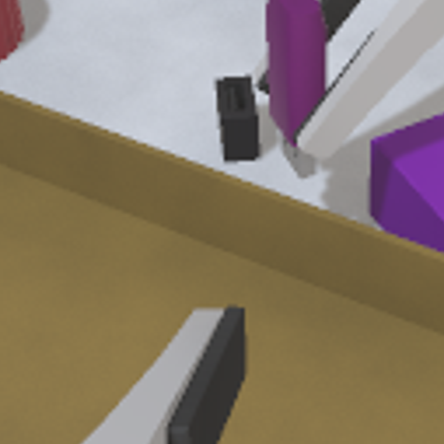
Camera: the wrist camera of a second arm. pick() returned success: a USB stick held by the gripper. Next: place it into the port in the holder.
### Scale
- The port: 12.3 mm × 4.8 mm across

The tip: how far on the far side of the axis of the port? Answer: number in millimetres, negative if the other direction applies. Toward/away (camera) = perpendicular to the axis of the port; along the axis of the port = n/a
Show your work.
Tip at (299, 162), port at (236, 95)
Gap along the axis ≈ 10.5 mm
Pushed straight in, it lands at (299, 193)
Its miss has a component of 100.1 px to the near side
Scale that way ≈ 2.48 px/mm
Offset = 100.1 / 2.48 = 40.4 mm
Answer: -40.4
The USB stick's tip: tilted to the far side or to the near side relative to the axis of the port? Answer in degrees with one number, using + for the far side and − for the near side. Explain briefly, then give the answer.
If it were straight, the USB stick would be seen about 48° from end-on
It's seen about 48° from end-on
Its back end leans 48 - 48 = 0°
Answer: 0
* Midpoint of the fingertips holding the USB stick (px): (286, 119)
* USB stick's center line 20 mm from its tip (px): (297, 99)
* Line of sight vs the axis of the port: 51°
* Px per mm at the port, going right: 3.7
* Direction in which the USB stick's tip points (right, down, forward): [-0.07, 0.72, 0.69]
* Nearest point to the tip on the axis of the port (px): (234, 65)
